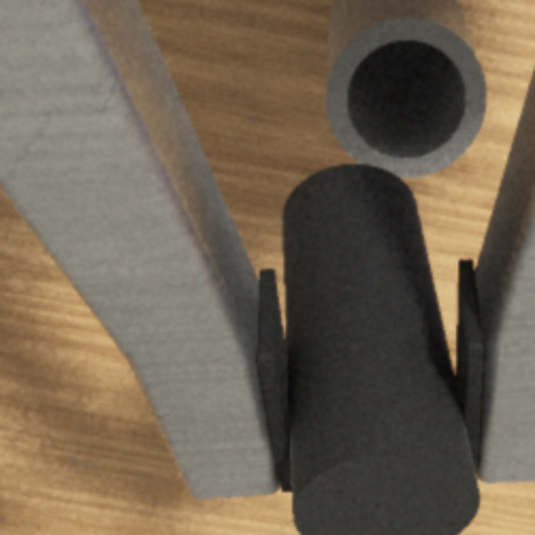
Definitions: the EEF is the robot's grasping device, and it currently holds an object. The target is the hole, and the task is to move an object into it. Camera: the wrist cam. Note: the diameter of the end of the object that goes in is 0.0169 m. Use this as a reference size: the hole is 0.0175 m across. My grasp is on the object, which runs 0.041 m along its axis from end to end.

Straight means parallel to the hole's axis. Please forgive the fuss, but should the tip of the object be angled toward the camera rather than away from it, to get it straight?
No
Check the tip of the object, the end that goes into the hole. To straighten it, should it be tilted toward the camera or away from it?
Away from it
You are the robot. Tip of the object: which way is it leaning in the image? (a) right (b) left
b
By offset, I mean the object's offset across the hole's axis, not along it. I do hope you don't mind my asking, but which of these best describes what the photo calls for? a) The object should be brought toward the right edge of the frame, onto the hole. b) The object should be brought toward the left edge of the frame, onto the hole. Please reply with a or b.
a
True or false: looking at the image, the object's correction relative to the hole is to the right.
True
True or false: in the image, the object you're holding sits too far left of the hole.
True
